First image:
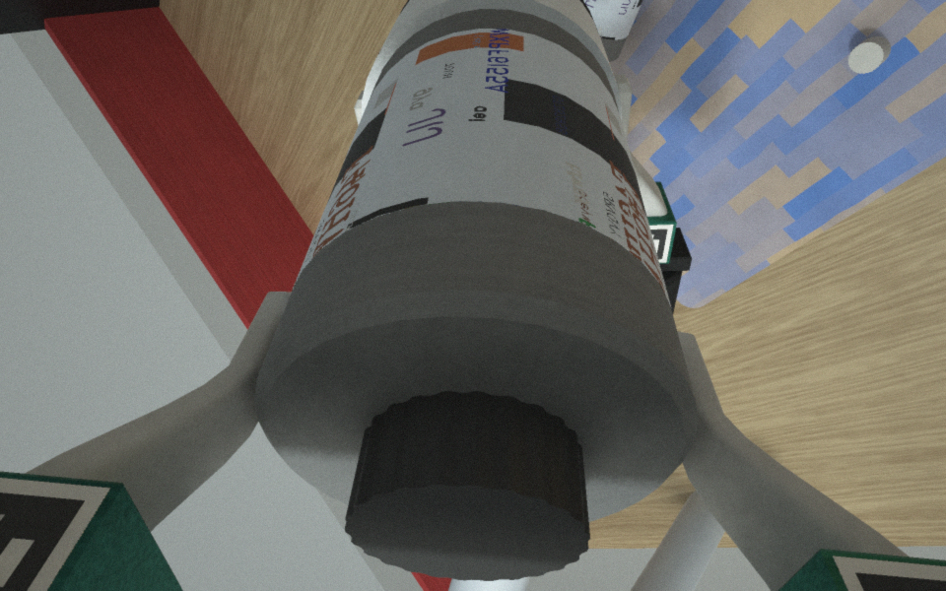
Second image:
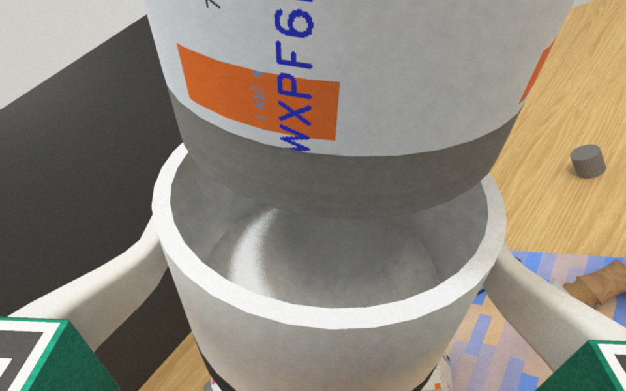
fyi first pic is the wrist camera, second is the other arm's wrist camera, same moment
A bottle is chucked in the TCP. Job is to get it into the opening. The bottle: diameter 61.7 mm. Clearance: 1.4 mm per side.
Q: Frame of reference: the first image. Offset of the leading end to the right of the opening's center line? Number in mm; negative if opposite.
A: +0.6

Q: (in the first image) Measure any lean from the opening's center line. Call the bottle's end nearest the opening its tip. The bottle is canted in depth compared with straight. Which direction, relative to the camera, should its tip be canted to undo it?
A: Away from the camera

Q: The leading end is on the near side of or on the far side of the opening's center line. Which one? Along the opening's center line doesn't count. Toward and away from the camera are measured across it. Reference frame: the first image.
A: near side

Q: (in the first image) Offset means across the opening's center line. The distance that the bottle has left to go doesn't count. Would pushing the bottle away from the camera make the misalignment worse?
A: No

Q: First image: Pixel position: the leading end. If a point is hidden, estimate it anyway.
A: [491, 136]

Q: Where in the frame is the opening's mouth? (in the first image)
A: [489, 136]

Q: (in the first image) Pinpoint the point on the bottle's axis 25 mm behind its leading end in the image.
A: [488, 194]

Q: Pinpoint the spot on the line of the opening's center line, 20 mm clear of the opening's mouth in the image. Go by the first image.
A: [487, 173]

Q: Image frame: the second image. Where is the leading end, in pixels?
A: [338, 112]

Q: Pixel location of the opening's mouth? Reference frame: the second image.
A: [328, 174]

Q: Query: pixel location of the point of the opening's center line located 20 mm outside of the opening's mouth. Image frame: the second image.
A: [335, 84]

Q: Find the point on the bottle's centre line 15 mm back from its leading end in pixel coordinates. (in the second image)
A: [344, 38]

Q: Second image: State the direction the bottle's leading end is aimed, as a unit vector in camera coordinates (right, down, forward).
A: [-0.02, 0.71, 0.70]

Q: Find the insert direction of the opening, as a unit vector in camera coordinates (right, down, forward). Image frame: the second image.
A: [-0.03, 0.76, 0.65]

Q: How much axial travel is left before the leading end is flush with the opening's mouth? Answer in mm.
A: 11.6 mm

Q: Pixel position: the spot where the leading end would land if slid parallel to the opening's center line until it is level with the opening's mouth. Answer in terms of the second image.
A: [334, 159]

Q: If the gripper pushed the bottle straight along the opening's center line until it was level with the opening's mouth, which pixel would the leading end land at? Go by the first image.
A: [493, 116]

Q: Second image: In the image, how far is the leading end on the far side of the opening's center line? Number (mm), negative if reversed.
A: +5.6

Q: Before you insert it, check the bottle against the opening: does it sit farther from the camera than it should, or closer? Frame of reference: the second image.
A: Farther
